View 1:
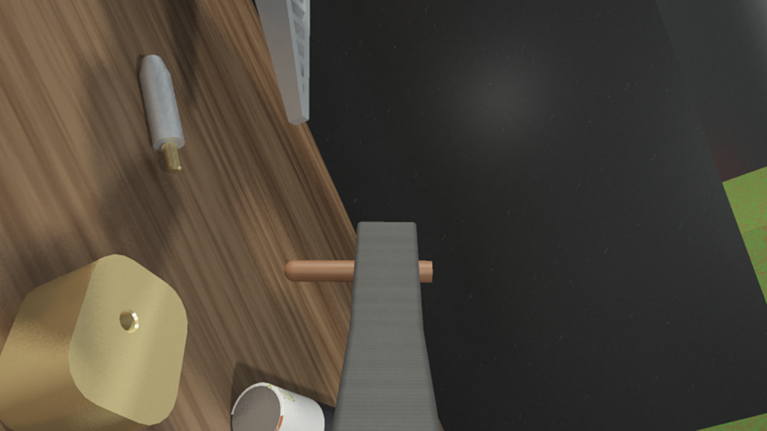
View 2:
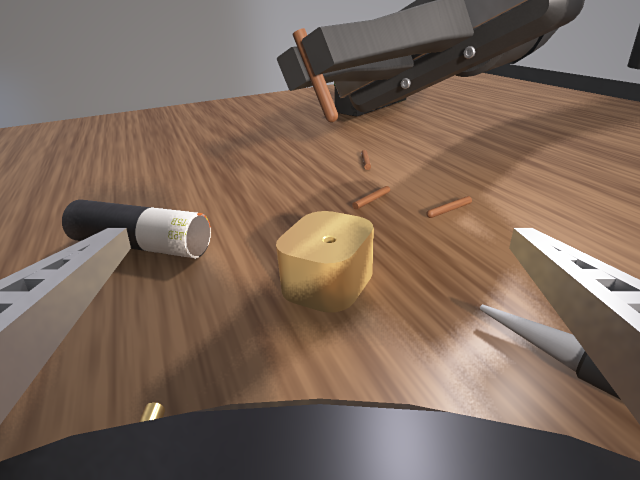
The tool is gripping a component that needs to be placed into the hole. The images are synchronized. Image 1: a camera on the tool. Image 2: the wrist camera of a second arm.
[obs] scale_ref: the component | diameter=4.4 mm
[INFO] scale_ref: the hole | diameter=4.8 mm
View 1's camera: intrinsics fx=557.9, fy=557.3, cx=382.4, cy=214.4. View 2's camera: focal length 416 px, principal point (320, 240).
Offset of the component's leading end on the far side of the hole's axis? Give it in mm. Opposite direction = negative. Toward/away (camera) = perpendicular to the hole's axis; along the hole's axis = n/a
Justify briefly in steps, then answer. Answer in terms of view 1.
View 1: tip at (284, 270), hole at (129, 320)
View 2: tip at (333, 121), hole at (329, 239)
Let g be the gap along the axis, d the offset away from view 1's camera, and s the offset downward in view 1
s ≈ 2.5 mm
In view 1 it looks 30.1 mm out along the axis: 0.75 g + 0.66 d - 0.01 s = 30.1
In view 2 it looks 3.1 mm across the axis (right is positive): -0.96 d - 0.27 s = 3.1
Solving: g = 43.6 mm, d = -3.9 mm
=> -3.9

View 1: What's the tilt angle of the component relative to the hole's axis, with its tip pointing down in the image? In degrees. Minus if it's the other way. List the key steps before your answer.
Tip at (284, 270)
30 mm back along its center line: (429, 271)
If it were straight, that would be at (416, 218)
The difference has a component of 56.6 px down in the image
At about 5.02 px/mm, that's 56.6 / 5.02 = 11.3 mm
Its back end leans asin(11.3 / 30) = 22° that way, so its tip points up in the image
=> -22

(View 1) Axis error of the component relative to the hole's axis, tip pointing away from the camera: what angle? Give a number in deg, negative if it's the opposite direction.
-15

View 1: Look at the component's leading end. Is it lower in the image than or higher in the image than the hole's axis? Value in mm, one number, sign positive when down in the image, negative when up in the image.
2.5
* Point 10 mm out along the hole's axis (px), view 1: (162, 307)
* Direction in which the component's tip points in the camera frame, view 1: [-1.00, 0.00, 0.01]
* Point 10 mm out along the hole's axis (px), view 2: (328, 216)
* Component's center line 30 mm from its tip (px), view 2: (299, 32)
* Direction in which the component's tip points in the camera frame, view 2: [0.38, 0.90, 0.19]
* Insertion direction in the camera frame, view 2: [0.05, 0.86, 0.51]
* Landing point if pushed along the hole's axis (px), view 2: (337, 234)
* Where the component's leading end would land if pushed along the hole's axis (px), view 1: (121, 335)
